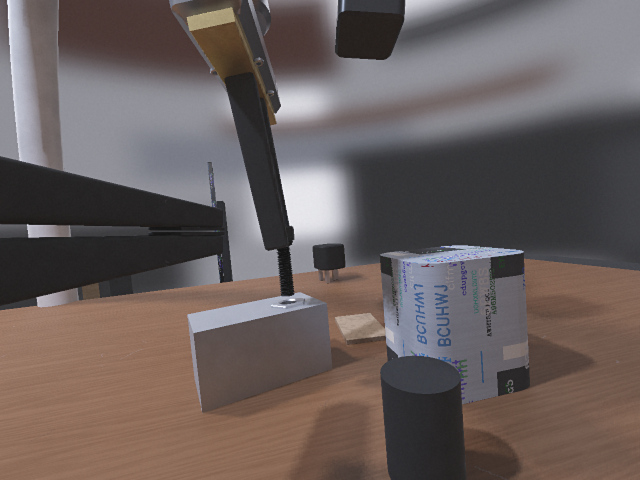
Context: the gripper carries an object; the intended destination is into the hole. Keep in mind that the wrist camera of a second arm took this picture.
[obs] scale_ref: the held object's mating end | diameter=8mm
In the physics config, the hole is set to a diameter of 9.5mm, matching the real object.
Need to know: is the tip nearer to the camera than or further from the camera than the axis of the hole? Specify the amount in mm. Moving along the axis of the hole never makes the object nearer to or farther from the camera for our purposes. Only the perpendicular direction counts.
Can't tell exactly from this view: probably between 7.0 mm nearer and 3.0 mm further. I'd look again from closer, or from another side.
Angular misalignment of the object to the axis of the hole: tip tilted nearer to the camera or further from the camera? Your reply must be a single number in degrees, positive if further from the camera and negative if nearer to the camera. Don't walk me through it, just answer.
0
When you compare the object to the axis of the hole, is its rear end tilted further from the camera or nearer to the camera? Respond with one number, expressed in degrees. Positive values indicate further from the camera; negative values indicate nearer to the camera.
0
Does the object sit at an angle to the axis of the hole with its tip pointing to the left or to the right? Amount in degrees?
0 degrees
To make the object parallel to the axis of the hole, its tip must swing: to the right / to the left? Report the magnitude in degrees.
0 degrees
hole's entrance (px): (288, 301)
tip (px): (287, 295)
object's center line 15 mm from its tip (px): (285, 268)
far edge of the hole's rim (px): (288, 299)
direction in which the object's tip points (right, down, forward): [0.09, 0.99, 0.06]
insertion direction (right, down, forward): [0.09, 0.99, 0.06]
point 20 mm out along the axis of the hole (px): (285, 266)
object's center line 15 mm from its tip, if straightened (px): (285, 268)
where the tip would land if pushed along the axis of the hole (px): (288, 301)
